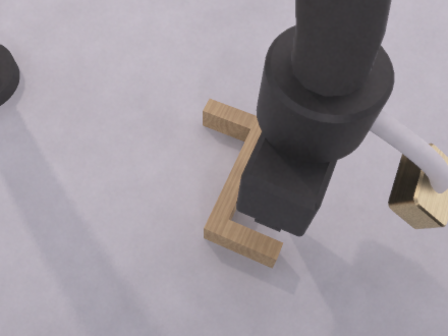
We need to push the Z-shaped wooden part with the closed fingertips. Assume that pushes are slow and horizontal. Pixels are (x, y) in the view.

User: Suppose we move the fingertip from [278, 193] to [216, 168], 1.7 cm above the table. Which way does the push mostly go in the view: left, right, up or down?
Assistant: left

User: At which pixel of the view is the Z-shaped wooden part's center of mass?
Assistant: [239, 178]

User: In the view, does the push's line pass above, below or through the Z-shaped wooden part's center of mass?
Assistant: Through it

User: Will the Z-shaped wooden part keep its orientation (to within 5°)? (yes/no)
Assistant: yes
